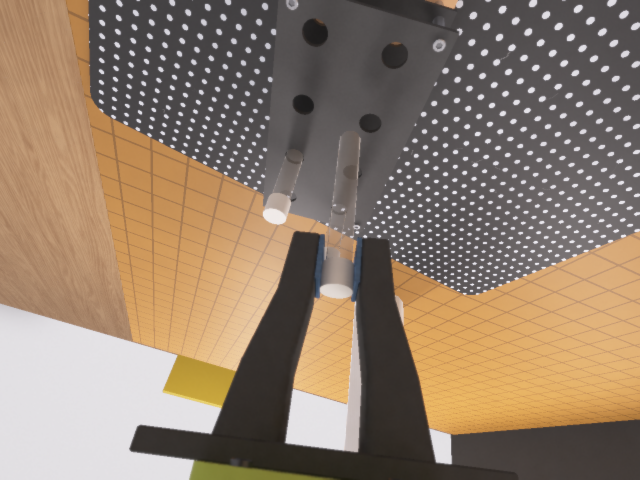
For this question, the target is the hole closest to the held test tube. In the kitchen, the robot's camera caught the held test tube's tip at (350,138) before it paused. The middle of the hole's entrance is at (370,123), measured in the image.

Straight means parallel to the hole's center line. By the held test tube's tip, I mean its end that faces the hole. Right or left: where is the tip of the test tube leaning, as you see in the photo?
left
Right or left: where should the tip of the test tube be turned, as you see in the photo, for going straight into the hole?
right
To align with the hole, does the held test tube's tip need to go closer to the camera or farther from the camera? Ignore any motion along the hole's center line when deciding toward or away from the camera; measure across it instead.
closer
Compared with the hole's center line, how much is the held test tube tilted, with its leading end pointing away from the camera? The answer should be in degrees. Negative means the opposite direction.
-2
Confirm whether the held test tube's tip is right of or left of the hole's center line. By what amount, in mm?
left, 8 mm
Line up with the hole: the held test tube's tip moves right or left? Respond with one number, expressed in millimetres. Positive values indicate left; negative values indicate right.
-8
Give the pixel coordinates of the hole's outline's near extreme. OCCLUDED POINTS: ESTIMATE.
(372,113)
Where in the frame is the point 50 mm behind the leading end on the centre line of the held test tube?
(342,223)
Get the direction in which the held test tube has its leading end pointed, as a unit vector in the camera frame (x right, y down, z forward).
[0.11, -0.83, 0.55]
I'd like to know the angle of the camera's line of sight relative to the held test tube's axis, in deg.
40°
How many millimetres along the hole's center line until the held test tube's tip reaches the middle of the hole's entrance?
11 mm
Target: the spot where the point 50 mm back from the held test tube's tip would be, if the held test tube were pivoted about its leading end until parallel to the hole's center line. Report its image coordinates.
(333,218)
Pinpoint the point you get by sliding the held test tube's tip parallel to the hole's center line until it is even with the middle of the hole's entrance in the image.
(353,123)
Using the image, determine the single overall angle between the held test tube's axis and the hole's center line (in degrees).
5°
